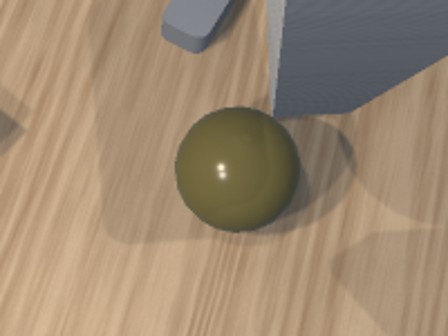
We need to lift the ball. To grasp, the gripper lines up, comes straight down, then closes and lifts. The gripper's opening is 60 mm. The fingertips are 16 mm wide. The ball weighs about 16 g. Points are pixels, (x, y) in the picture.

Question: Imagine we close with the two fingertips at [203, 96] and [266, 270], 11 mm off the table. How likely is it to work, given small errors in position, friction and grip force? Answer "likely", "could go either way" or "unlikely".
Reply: likely
